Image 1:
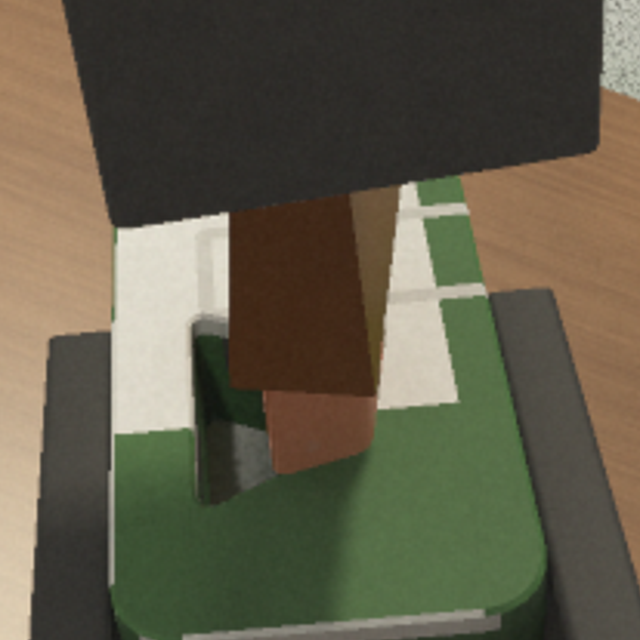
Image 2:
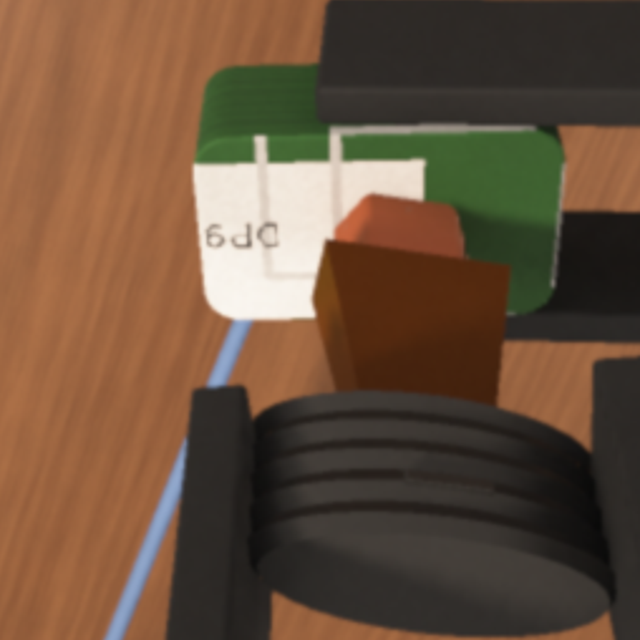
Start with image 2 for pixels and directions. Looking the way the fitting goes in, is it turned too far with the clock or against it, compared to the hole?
With it
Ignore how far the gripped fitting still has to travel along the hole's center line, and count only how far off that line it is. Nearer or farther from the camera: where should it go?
farther
